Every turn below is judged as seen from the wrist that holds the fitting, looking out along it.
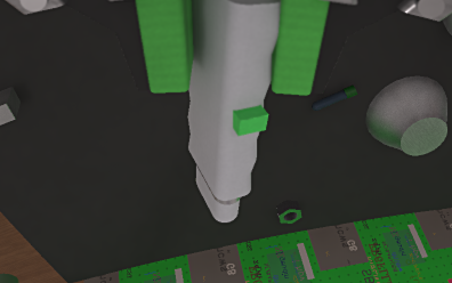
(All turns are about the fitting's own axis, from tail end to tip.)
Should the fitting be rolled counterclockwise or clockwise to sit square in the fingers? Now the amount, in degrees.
25° clockwise
